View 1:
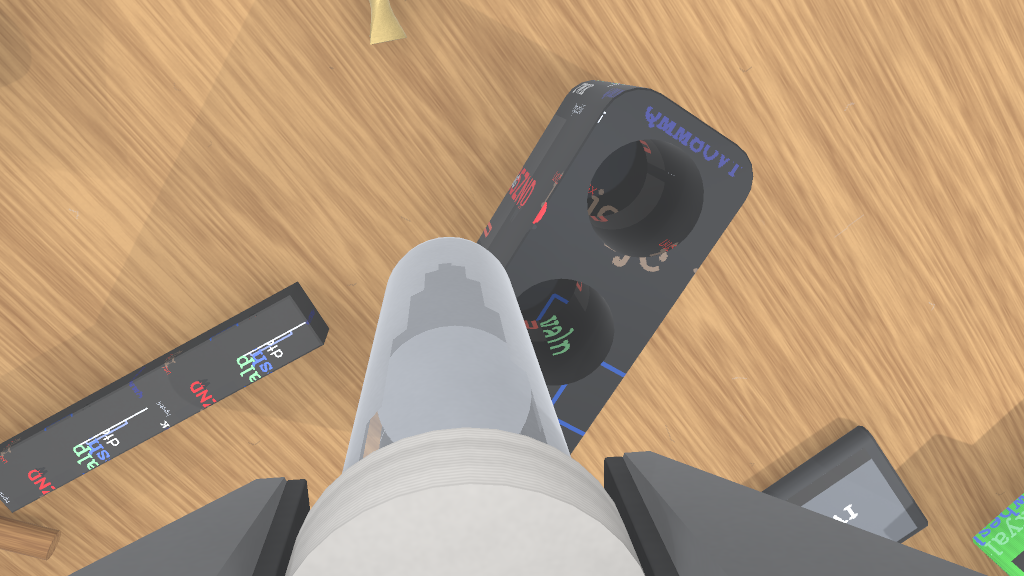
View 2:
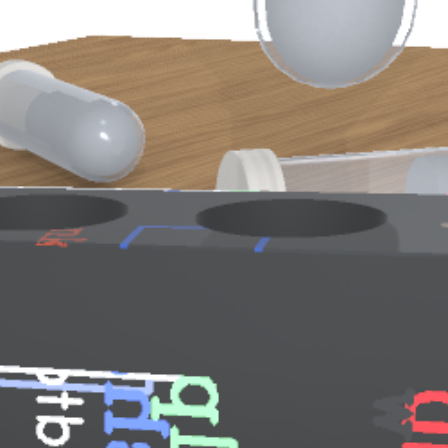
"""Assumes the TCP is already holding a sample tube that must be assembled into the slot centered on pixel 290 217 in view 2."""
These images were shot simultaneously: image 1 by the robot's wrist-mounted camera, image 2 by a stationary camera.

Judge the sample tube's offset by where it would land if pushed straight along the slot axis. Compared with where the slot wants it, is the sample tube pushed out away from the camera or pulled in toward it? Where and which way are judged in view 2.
Pushed out

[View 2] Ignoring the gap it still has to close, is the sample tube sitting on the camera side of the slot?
No

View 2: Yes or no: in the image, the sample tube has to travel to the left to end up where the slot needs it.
Yes

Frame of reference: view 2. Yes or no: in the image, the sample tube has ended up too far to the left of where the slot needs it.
No
